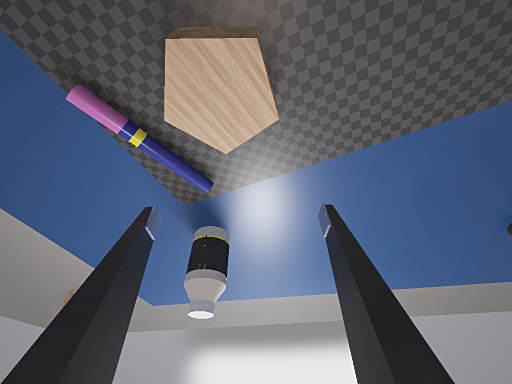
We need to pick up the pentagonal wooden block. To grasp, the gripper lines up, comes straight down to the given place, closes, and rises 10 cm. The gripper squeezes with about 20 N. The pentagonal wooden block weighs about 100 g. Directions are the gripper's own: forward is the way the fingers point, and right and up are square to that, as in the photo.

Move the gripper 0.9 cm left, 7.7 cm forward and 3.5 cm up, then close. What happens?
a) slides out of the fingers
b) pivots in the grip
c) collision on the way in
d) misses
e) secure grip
e

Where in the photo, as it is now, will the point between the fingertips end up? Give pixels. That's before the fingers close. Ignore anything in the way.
(229, 108)

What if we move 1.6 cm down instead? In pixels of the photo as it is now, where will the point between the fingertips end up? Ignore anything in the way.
(241, 224)

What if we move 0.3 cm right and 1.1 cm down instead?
(244, 220)

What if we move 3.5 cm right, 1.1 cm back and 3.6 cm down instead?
(288, 251)

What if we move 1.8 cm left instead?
(212, 211)
